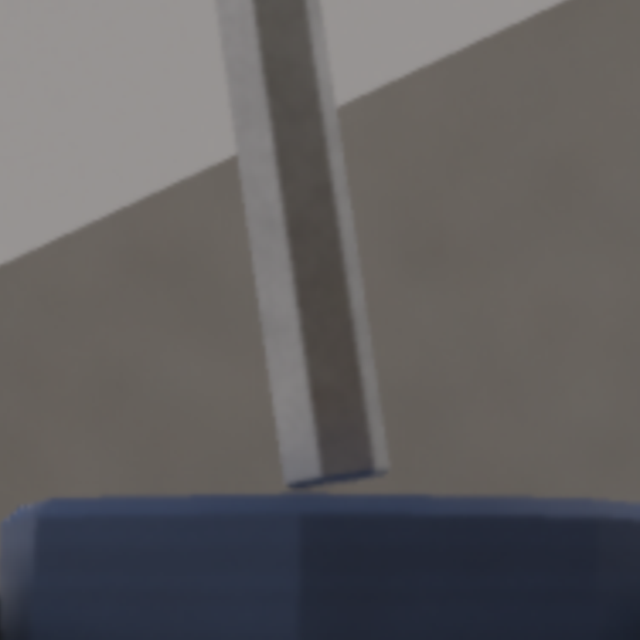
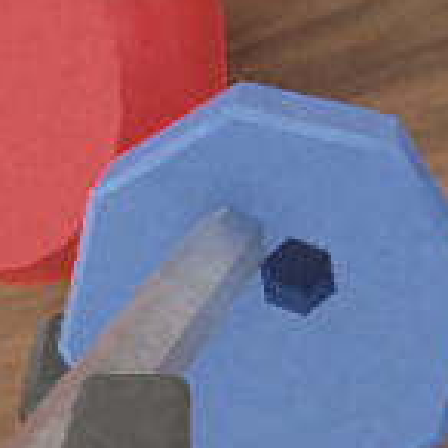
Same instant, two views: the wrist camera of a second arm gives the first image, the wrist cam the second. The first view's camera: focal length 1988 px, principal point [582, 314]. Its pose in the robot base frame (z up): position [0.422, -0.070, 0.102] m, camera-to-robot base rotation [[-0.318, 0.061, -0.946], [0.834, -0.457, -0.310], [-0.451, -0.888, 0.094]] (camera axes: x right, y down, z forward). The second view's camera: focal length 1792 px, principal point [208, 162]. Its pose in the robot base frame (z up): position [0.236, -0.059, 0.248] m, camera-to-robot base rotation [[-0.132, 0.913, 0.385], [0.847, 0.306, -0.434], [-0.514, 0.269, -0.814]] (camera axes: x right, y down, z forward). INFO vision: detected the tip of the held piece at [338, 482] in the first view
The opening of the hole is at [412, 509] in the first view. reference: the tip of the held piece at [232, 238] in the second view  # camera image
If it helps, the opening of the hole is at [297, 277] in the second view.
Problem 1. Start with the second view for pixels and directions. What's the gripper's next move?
Tilt the held piece's back end 9° right and 3° up in the image, pivoting on its tip. Roll it 10° counterclockwise, as seen from its back end. Shift the held piece 6 mm right and 4 mm down in the image. Then guide it straight in.
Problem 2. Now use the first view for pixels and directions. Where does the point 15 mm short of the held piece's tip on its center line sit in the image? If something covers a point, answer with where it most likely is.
[305, 256]
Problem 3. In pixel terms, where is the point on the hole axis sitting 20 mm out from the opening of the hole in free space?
[416, 192]
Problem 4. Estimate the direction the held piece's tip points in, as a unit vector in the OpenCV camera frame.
[0.16, 0.98, -0.10]
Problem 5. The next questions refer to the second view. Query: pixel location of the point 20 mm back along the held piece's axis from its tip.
[179, 306]
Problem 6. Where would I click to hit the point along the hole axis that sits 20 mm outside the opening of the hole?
[289, 338]
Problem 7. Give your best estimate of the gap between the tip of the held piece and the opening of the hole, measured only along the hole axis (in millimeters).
2
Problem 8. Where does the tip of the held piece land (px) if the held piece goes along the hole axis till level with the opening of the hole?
[234, 233]
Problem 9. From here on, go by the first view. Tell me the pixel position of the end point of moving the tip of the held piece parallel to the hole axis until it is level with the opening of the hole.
[338, 512]
